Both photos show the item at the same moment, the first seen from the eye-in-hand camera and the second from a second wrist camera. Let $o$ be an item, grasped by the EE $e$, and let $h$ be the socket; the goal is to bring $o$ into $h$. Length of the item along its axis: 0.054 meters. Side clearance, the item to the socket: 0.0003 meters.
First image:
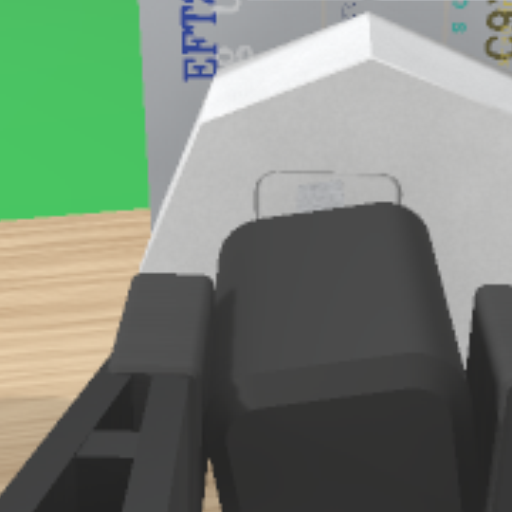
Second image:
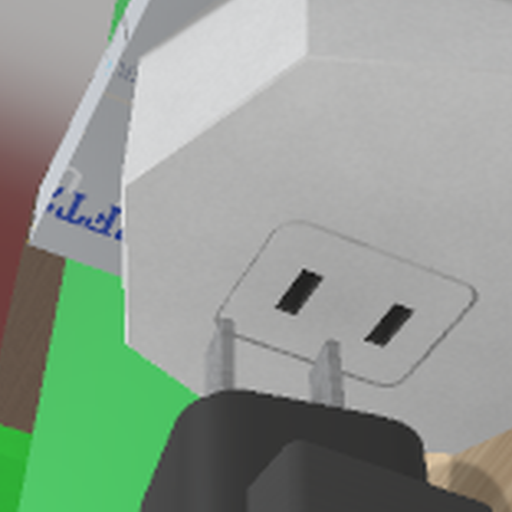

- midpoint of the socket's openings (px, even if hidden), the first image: [327, 254]
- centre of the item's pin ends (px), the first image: [325, 225]
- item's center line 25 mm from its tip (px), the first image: [333, 323]
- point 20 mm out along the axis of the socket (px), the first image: [325, 322]
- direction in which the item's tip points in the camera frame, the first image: [-0.03, -0.41, 0.91]
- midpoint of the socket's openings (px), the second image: [344, 309]
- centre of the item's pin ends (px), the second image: [271, 345]
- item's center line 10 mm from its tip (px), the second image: [275, 410]
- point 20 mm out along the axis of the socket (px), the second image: [347, 438]
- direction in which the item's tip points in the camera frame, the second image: [-0.05, -0.73, 0.68]
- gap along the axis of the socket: 10 mm
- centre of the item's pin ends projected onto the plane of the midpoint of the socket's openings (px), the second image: [273, 284]
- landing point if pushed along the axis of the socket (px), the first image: [326, 197]
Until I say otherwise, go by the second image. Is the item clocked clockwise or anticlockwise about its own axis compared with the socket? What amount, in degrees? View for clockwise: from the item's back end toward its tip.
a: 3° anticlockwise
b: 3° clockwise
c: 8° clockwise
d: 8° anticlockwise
d
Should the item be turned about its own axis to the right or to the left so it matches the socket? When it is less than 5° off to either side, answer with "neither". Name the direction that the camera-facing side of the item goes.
right
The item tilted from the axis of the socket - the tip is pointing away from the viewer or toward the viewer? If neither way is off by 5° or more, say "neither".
neither
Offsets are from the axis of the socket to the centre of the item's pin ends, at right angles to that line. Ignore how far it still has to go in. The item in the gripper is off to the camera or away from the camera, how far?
To the camera, 4 mm.
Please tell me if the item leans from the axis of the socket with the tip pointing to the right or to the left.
left
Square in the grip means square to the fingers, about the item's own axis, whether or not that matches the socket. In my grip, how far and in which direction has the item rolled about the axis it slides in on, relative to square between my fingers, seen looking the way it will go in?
11° counterclockwise
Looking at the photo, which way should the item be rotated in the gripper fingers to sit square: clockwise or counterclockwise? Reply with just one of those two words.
clockwise
